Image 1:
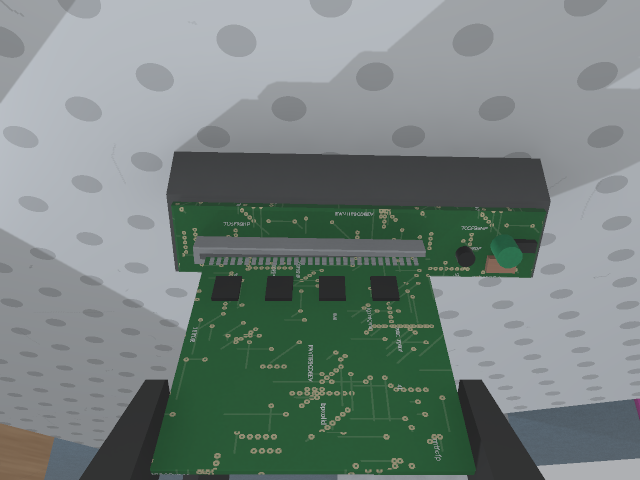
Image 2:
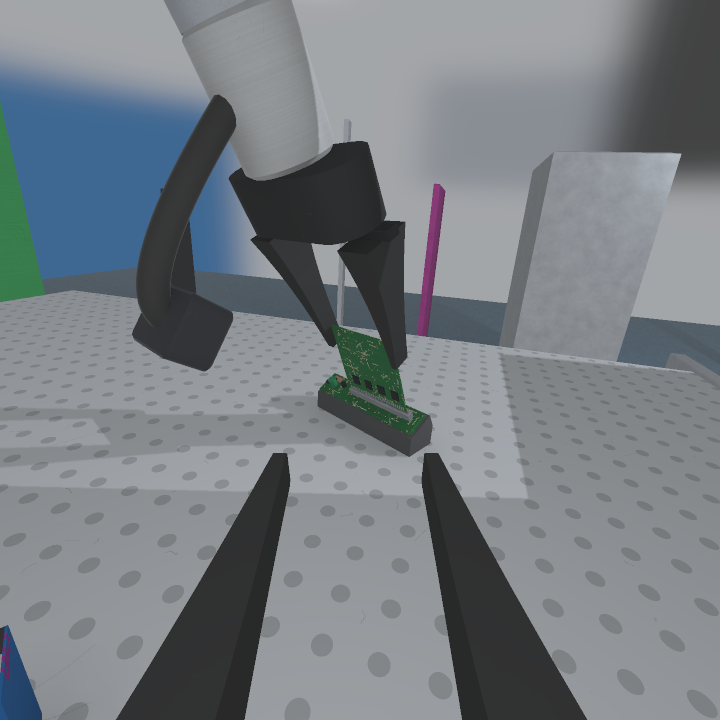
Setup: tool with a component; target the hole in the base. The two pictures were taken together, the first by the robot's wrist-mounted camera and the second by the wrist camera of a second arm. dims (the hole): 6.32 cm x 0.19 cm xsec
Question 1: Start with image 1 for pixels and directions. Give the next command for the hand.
Tilt the component's tail end 7.3° toward the camera, pivoting on its leading end. Move the component 2 mm left. Then slide it straight in.
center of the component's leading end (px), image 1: (315, 258)
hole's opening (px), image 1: (309, 258)
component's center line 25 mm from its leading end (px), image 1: (314, 319)
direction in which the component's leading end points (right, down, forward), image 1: [0.00, -0.59, 0.81]
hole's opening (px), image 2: (378, 399)
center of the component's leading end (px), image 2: (376, 398)
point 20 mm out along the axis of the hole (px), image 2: (372, 383)
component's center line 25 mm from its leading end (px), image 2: (371, 376)
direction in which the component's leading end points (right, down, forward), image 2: [0.21, 0.79, 0.58]
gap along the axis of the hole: 0 mm
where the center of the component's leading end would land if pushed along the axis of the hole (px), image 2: (376, 398)
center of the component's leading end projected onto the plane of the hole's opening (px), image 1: (315, 258)
